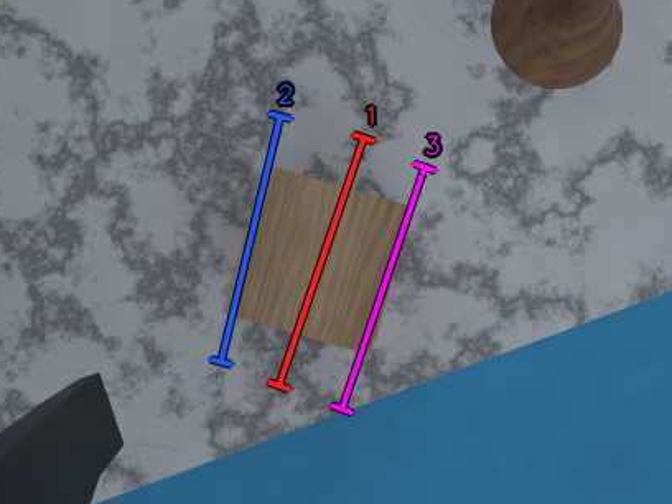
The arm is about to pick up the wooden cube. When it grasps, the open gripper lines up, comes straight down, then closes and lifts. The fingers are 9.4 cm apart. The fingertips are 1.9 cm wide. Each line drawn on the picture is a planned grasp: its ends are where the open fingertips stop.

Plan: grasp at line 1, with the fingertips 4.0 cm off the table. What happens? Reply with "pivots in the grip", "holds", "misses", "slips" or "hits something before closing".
holds
